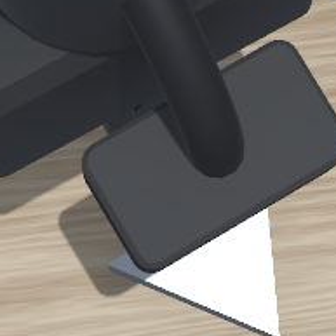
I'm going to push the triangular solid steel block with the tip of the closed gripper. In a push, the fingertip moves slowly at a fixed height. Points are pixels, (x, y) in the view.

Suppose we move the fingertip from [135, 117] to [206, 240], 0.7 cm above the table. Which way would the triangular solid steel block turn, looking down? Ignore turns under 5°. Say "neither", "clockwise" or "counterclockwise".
neither

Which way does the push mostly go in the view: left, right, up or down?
down
